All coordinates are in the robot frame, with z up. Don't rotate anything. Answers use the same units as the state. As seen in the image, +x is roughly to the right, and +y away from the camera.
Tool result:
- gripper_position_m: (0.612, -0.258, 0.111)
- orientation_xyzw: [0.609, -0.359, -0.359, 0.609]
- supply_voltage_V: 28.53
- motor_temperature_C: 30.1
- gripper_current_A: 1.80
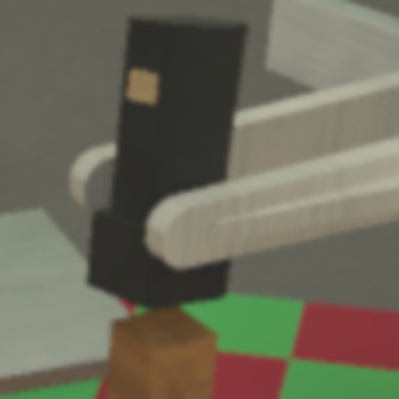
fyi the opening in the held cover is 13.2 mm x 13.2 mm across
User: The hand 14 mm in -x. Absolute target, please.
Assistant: (0.598, -0.258, 0.111)
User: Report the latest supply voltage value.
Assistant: 28.53 V
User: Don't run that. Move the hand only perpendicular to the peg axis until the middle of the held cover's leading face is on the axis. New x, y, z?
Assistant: (0.614, -0.261, 0.111)
